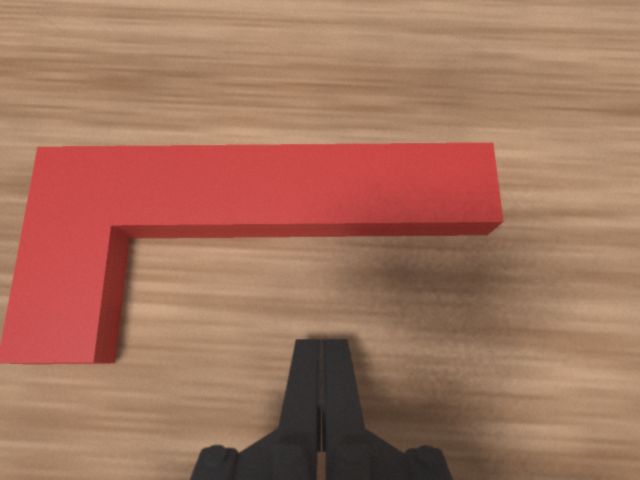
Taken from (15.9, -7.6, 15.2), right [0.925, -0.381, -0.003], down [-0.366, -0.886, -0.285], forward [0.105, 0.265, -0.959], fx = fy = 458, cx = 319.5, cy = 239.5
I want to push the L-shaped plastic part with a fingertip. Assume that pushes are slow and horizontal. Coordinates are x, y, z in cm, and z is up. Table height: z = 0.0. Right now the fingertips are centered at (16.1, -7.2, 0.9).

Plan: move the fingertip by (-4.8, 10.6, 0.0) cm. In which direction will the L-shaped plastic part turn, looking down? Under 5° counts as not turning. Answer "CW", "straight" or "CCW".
CW
